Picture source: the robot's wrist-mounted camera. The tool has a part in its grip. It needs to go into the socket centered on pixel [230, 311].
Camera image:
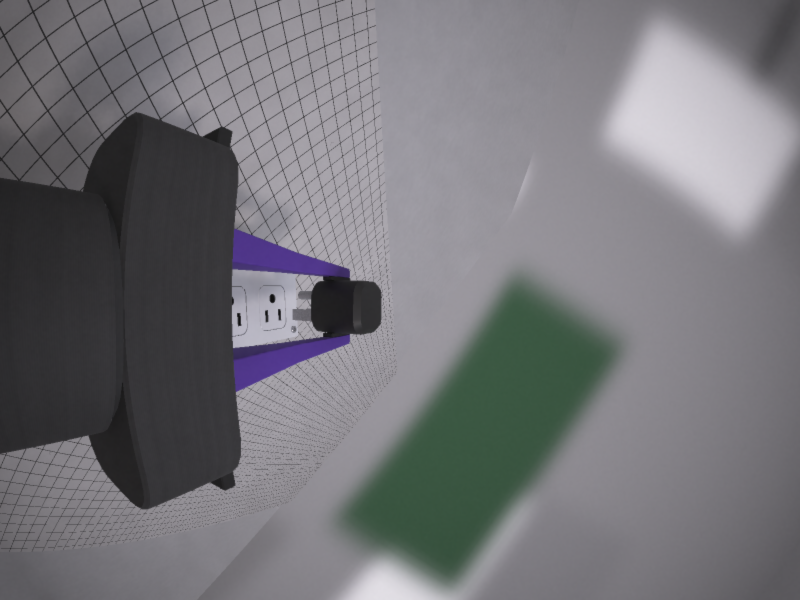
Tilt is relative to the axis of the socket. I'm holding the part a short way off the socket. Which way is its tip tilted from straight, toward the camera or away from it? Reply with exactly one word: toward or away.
away

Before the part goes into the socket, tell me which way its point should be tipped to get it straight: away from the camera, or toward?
Toward

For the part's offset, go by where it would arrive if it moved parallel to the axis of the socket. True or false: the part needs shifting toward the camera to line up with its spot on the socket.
True

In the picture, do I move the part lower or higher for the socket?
Move it lower in the picture.

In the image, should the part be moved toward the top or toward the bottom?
Bottom

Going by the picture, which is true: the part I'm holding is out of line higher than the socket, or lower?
higher

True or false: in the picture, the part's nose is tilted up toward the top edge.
True
